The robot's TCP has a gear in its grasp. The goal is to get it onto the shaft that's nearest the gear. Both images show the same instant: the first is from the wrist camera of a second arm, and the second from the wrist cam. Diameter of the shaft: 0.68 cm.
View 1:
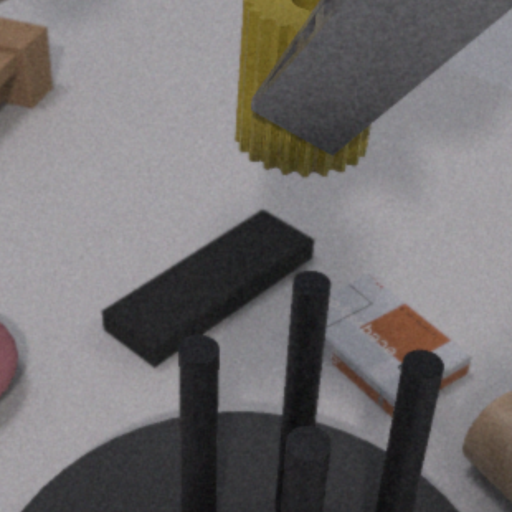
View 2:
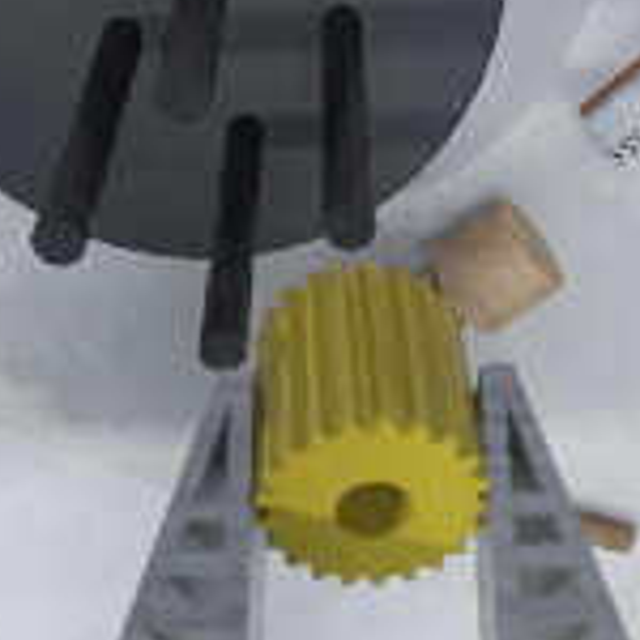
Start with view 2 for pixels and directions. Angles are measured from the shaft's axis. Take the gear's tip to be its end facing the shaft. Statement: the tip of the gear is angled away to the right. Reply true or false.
false
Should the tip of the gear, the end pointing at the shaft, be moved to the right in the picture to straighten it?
Yes
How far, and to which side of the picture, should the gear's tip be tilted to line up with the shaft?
1.7° to the right
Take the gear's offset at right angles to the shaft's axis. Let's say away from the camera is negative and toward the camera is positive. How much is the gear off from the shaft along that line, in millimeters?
+3.9 mm
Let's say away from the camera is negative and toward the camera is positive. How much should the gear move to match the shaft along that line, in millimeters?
-3.9 mm
